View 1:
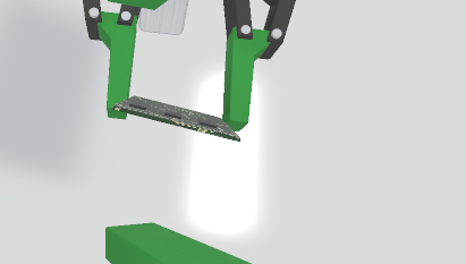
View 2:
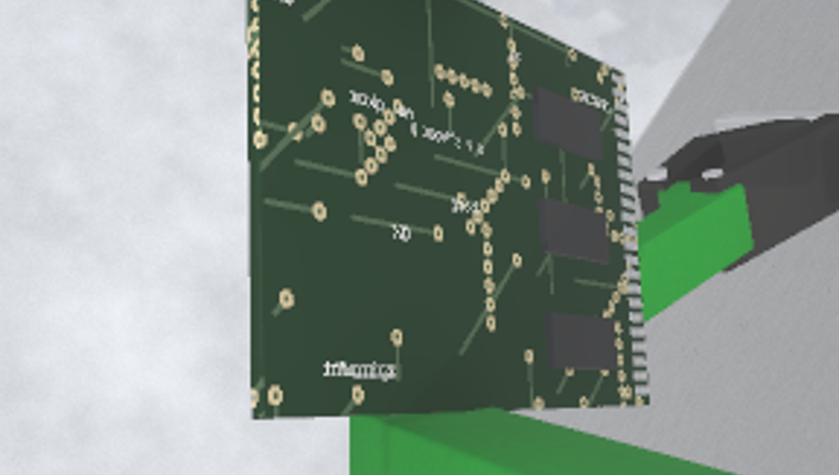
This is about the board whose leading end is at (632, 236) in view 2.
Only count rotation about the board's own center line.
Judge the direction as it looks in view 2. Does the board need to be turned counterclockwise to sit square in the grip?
no
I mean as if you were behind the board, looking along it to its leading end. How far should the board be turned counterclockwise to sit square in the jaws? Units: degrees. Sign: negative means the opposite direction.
-8
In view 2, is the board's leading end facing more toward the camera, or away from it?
away
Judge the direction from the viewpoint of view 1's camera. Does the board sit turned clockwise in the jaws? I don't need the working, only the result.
yes
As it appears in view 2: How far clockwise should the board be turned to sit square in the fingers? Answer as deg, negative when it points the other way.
+8
